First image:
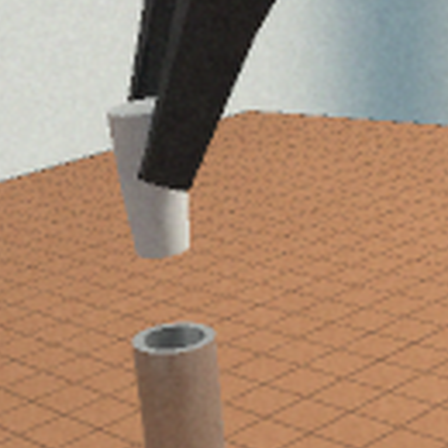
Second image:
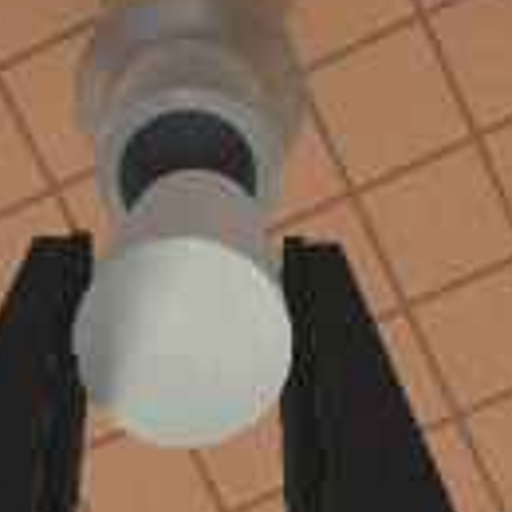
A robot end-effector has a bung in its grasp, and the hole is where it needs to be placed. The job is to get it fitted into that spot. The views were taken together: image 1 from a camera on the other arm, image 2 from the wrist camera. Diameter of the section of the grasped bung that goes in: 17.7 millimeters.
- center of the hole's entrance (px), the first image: (173, 337)
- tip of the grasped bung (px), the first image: (163, 248)
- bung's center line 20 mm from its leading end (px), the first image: (152, 177)
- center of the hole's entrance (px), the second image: (187, 177)
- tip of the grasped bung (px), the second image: (195, 234)
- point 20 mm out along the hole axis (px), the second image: (186, 220)
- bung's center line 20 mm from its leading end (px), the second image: (189, 284)
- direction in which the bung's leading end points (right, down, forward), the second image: [0.05, -0.22, 0.97]
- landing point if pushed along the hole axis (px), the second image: (195, 177)
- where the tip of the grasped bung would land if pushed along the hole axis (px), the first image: (172, 336)

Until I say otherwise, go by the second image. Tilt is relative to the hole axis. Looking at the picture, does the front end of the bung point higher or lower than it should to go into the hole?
lower

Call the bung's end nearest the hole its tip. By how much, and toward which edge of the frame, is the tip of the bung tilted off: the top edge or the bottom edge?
3° toward the bottom edge

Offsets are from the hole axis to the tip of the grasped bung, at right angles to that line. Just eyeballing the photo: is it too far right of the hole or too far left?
It's too far right.

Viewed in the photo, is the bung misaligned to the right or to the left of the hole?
Right

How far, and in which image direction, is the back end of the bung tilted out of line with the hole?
2° to the left

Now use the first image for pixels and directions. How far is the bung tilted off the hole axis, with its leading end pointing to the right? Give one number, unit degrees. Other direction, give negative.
+2
